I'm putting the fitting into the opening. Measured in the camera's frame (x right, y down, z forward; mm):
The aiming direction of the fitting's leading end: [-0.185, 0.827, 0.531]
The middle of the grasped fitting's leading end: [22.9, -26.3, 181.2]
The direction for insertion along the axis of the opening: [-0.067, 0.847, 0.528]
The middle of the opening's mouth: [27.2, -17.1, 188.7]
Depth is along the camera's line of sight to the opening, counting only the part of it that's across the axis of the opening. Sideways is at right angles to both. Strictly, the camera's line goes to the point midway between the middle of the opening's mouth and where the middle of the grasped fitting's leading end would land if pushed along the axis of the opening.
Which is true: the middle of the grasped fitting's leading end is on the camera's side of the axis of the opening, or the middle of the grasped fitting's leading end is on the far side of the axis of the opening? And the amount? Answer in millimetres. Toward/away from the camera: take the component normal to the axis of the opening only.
Camera's side, 2.4 mm
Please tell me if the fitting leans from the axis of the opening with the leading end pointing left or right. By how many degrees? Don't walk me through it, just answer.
Left, 7°
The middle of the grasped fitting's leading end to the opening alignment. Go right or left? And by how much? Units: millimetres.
Right, 4.7 mm
